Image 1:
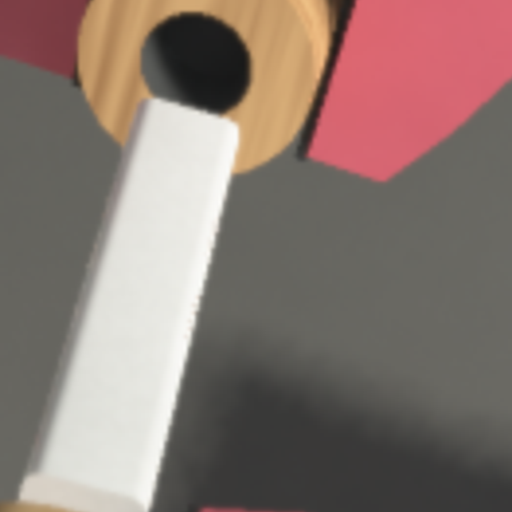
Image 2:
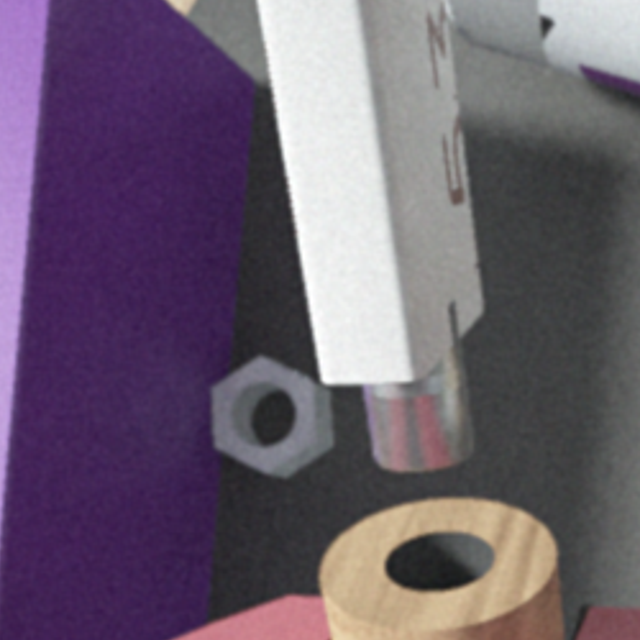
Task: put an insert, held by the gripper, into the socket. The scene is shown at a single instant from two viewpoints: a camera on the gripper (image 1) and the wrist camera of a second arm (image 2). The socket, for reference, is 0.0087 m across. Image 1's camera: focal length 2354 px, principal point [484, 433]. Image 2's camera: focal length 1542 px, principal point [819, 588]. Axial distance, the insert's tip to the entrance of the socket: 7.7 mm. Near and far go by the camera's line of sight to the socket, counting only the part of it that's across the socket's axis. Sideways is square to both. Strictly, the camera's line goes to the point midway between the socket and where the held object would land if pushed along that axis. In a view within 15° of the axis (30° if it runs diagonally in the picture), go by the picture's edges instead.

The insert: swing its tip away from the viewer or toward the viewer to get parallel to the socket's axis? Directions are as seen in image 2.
away
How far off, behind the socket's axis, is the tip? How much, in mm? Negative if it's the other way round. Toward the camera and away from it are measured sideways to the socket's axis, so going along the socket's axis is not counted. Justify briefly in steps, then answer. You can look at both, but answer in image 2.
Image 2: tip at [425, 455], socket at [439, 560]
Image 1: tip at [179, 149], socket at [196, 66]
Let g be the gap along the axis, d the offset away from image 2's camera, and s the offset to the right in image 2
s ≈ 0.0 mm
In image 2 it looks 8.3 mm out along the axis: 0.83 g + 0.56 d = 8.3
In image 1 it looks 6.0 mm out along the axis: 0.4 g + 0.83 d + 0.38 s = 6.0
Solving: g = 7.6 mm, d = 3.6 mm
Answer: +3.6
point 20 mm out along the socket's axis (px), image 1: [147, 173]
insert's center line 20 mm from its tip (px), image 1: [132, 323]
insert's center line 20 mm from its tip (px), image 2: [387, 195]
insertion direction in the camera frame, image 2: [-0.03, 0.81, 0.58]
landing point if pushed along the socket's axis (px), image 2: [436, 536]
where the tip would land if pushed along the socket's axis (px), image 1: [197, 109]
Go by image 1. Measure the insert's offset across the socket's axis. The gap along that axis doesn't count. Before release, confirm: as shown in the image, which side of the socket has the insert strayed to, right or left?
Right
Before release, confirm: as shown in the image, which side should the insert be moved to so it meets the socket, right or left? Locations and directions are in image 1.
Left
